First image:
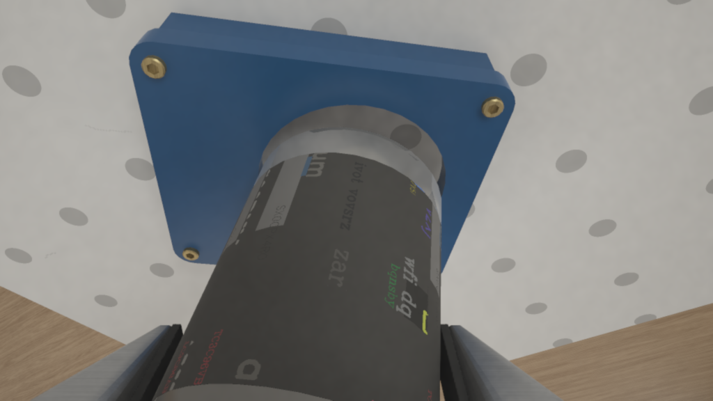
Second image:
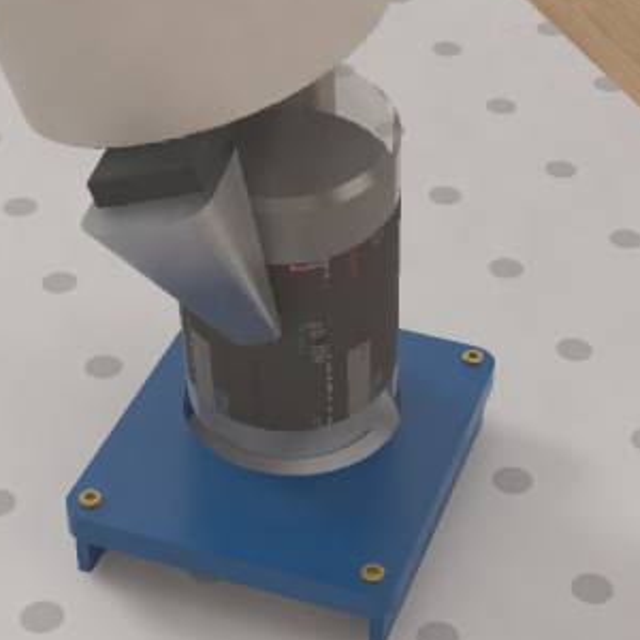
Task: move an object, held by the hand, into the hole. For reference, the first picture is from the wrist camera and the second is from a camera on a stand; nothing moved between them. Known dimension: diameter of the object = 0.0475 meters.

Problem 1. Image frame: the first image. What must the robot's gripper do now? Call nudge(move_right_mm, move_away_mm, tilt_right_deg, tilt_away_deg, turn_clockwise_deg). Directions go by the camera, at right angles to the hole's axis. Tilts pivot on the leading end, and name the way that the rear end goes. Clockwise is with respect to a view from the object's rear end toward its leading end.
nudge(0.6, 0.0, 8, 0, 0)
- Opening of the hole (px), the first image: [352, 185]
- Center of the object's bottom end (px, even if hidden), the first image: [349, 198]
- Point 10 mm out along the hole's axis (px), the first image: [351, 211]
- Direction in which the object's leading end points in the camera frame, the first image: [0.14, -0.68, 0.72]
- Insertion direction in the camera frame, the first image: [0.00, -0.69, 0.72]
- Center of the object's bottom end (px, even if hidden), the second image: [293, 385]
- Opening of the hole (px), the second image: [293, 400]
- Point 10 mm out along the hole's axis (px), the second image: [293, 367]
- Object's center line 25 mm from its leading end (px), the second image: [289, 307]
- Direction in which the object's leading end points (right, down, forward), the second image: [-0.01, 0.66, 0.75]
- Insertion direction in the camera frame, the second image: [-0.04, 0.76, 0.65]
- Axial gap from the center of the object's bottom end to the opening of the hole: 5.2 mm
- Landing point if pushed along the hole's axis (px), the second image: [292, 402]
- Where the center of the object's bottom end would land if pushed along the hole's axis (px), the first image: [350, 185]
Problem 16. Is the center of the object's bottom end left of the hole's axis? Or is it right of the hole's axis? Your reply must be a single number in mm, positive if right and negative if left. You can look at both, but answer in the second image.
-0.1
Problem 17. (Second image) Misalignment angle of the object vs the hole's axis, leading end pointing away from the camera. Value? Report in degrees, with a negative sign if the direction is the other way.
8
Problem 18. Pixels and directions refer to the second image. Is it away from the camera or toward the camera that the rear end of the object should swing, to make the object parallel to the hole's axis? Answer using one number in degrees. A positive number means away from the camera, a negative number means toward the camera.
8
